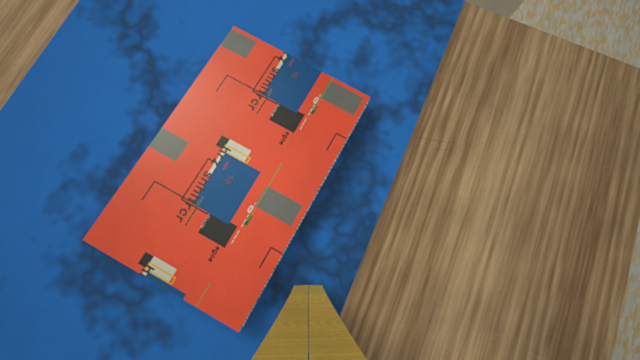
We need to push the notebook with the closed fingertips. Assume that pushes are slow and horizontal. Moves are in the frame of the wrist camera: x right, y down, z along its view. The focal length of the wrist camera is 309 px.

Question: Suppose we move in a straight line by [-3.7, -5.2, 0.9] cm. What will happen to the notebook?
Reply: It slides, and turns clockwise by about 10° (seen from above).

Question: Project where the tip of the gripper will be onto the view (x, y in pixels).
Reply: [241, 196]
